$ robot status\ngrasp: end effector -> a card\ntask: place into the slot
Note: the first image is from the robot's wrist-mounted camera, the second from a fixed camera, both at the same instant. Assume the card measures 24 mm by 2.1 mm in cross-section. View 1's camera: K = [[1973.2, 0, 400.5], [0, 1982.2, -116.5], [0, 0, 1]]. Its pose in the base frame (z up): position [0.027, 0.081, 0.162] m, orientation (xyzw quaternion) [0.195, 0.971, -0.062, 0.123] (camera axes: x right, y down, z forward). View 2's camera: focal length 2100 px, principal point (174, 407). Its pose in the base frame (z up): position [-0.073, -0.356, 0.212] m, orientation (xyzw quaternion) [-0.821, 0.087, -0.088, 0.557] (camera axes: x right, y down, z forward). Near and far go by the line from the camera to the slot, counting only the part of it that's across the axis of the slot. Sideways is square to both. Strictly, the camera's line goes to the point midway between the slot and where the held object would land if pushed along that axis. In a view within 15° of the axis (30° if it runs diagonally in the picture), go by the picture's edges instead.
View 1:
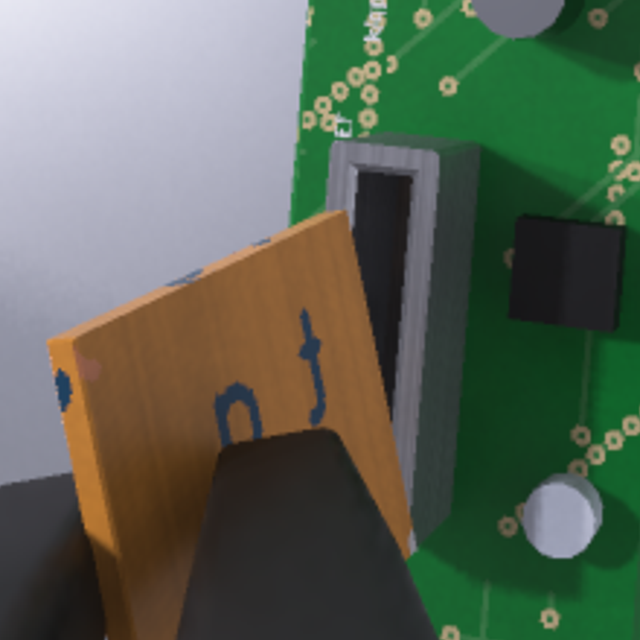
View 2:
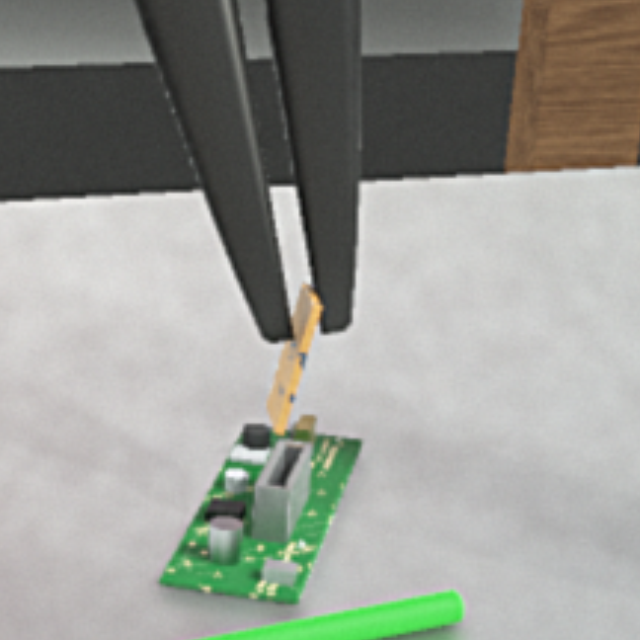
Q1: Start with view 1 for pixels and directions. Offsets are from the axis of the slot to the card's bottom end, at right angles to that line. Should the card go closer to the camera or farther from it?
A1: Farther
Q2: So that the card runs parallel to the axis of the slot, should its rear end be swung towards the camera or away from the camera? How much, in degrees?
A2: towards, 14.3°
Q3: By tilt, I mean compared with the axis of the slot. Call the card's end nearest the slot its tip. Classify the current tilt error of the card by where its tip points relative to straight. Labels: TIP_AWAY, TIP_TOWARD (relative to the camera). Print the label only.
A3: TIP_TOWARD
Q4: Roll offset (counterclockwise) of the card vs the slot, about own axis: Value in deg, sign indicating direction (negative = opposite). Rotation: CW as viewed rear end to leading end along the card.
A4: +15.0
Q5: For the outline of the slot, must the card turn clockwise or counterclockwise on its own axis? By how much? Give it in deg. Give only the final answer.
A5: clockwise, 15.0°
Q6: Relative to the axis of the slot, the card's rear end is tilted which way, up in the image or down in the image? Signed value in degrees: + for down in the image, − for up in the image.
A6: +1.1
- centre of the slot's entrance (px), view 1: (368, 348)
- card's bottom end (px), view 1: (370, 379)
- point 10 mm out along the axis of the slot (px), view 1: (328, 370)
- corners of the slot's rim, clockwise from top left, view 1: (355, 170), (411, 176), (381, 529), (325, 520)
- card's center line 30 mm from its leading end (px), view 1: (123, 539)
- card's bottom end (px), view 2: (274, 420)
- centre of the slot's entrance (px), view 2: (284, 464)
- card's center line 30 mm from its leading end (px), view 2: (309, 302)
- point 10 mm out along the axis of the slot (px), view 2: (287, 425)
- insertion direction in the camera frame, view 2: [-0.05, 0.93, 0.36]
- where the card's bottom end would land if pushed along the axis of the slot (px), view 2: (271, 462)
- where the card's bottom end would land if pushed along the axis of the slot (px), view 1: (410, 355)
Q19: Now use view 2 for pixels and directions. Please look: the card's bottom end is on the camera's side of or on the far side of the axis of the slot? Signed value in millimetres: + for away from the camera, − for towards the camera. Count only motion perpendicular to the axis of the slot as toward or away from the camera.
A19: +1
